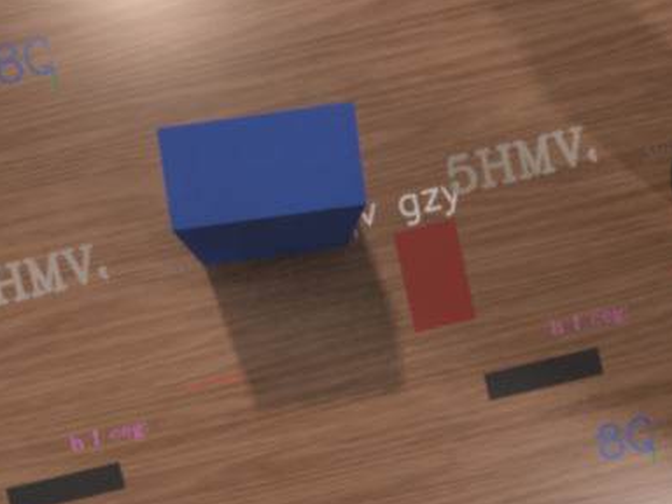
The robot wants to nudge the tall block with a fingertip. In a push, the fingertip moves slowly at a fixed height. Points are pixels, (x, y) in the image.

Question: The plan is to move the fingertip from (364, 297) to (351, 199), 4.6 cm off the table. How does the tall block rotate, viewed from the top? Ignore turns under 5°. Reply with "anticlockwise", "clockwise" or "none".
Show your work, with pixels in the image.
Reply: In the image, it goes mostly up.
The center of mass is at (267, 197). Projected to the push's height, it's at (266, 191).
The push's line passes right of the center of mass.
Pushing up, right of the center of mass, turns it counterclockwise.
Answer: anticlockwise
